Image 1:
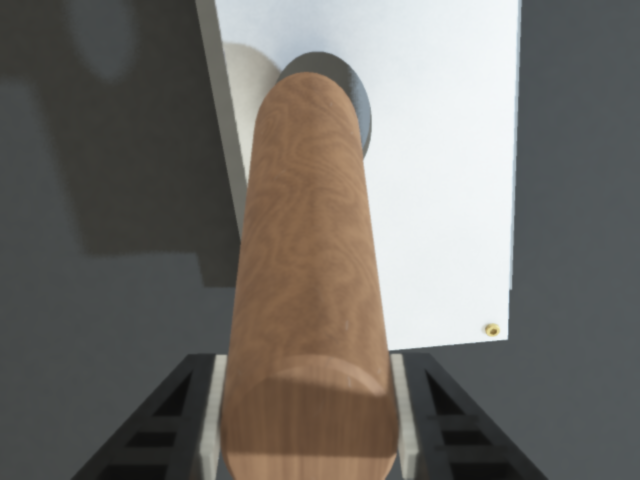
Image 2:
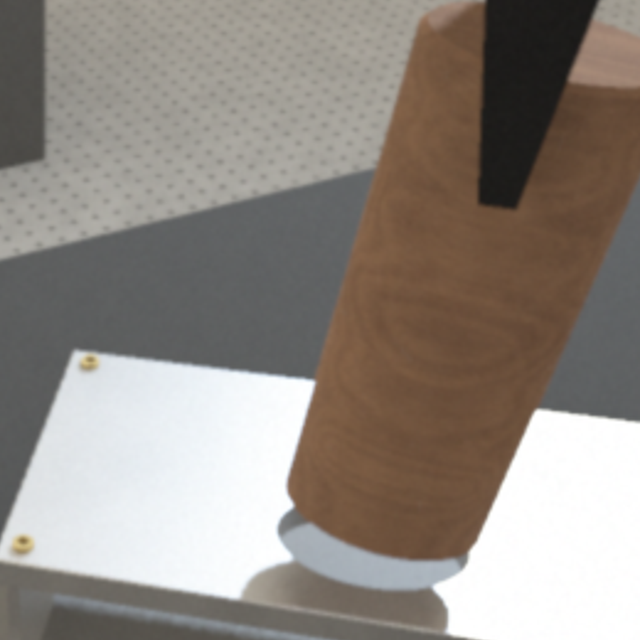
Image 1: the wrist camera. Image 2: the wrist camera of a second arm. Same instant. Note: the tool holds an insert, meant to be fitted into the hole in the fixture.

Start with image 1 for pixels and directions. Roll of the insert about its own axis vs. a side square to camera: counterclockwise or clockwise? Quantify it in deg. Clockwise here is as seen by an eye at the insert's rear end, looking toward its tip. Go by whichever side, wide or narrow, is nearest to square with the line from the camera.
0°
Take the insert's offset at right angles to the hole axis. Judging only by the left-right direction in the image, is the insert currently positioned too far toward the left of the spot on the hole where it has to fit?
Yes
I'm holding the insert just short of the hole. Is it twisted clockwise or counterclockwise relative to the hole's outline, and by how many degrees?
Clockwise, 6 degrees.
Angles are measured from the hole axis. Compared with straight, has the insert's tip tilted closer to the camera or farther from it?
Closer to the camera.
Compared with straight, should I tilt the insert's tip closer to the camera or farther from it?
Farther from the camera.
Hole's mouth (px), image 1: [321, 122]
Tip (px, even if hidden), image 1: [306, 140]
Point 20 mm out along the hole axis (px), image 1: [322, 149]
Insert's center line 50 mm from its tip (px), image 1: [307, 249]
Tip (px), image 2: [380, 511]
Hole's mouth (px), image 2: [372, 540]
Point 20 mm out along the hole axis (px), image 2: [386, 471]
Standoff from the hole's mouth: 12.4 mm
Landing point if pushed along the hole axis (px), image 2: [371, 553]
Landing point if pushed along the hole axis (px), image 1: [306, 124]
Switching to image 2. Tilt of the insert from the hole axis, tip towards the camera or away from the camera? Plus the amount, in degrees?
0°
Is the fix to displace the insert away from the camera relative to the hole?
Yes
